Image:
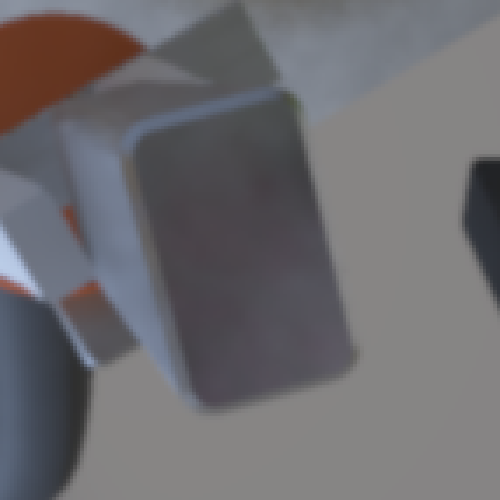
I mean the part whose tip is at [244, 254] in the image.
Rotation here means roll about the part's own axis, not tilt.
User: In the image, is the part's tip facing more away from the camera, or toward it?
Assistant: Toward

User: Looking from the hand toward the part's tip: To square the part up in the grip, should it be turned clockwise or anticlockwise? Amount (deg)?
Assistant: Clockwise, 15 degrees
